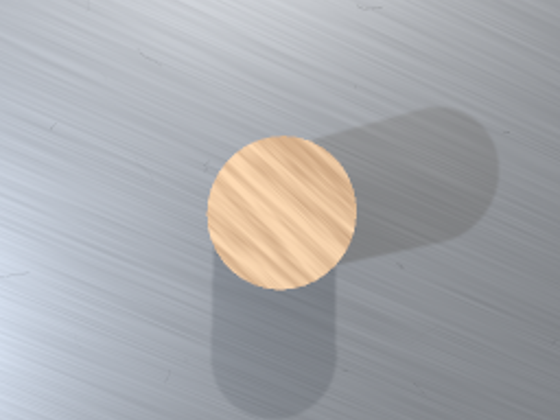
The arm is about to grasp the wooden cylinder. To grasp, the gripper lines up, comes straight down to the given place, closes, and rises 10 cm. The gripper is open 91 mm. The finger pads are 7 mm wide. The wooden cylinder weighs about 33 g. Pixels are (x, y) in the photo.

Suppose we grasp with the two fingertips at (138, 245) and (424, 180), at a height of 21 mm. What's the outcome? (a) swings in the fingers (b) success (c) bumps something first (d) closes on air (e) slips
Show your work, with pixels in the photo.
Way in: clear.
The fingers overlap it by 18 mm from their tips.
Width at the pads: 41 mm
Once gripped, the pads press on it head-on.
Weight: about 33 g
Center of mass: (277, 215), 1 mm horizontally from the middle of where it's gripped
The pads can hold that.
Answer: b
